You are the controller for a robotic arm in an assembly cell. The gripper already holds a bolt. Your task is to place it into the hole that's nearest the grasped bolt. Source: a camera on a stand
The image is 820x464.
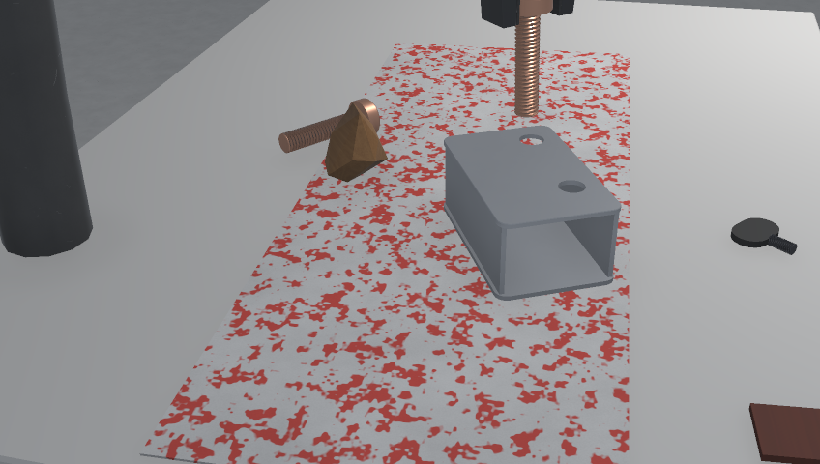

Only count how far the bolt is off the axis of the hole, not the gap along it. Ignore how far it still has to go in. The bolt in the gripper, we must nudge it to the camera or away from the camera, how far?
Away from the camera, 2.9 mm.
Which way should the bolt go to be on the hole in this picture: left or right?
right
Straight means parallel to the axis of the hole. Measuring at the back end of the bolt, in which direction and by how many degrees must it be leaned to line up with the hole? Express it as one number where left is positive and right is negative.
-2°
